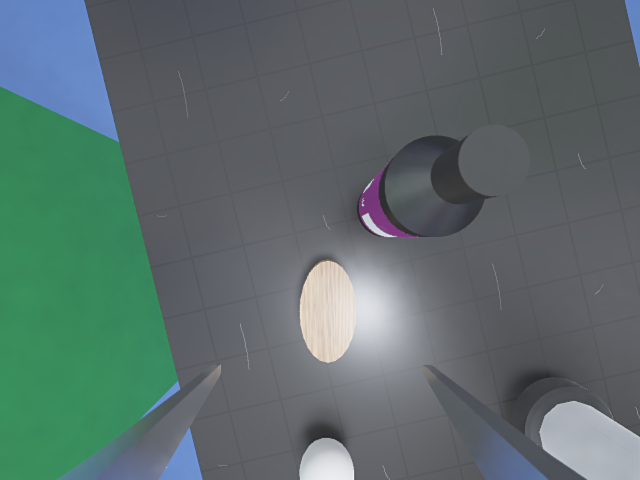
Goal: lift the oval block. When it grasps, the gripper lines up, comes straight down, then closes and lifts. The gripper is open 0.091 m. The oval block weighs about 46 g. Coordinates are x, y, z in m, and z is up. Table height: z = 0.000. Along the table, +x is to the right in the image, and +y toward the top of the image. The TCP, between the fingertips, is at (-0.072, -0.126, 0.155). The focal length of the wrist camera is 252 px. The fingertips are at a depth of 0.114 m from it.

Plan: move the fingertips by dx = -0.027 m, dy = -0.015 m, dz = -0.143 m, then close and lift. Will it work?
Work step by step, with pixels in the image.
Open fingertips: (251, 309) and (340, 309)
Their height above the table: 0.012 m
Way in: a finger hits the oval block at (340, 309).
Answer: No.

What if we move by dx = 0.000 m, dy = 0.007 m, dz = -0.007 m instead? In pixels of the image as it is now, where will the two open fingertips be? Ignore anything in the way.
(226, 346) and (417, 346)

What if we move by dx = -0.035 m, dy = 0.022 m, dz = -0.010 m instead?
(158, 313) and (343, 313)

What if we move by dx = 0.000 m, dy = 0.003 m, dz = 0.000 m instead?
(221, 361) and (422, 361)

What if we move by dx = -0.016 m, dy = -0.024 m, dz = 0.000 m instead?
(187, 422) and (387, 422)
